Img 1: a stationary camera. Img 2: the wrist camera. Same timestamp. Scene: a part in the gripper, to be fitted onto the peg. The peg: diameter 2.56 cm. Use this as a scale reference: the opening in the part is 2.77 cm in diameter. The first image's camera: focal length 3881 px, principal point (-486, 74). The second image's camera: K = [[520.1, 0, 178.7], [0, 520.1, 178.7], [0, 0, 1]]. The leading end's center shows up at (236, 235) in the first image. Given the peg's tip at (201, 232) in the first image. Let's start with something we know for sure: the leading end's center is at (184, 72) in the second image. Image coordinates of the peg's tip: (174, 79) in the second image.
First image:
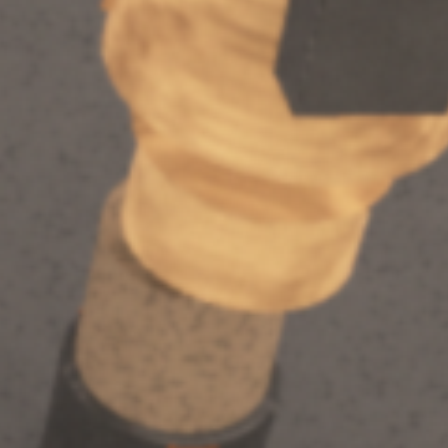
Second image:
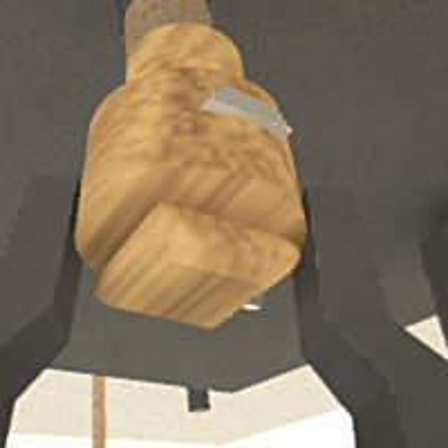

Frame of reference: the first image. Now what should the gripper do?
Swing the part's back end 5.5 degrees to the near side, pivoting on its leading end. Shift the part 4 mm left and 1 mm to the far side. Then push it straight on.
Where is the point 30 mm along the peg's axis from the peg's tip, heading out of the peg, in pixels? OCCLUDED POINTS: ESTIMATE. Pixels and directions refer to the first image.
(240, 60)
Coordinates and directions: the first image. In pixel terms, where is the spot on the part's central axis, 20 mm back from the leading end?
(269, 114)
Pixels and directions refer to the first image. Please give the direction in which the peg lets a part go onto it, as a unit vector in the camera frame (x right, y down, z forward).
[-0.04, 0.73, 0.68]
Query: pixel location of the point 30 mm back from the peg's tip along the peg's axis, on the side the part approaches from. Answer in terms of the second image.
(185, 167)
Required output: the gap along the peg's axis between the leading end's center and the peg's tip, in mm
2 mm
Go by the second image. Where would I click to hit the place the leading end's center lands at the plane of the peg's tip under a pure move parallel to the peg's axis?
(183, 68)
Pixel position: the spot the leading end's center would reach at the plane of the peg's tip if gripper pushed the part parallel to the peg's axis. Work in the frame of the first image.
(234, 244)
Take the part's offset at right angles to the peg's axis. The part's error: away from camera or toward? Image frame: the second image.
Toward the camera.
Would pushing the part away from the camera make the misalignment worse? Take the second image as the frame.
No
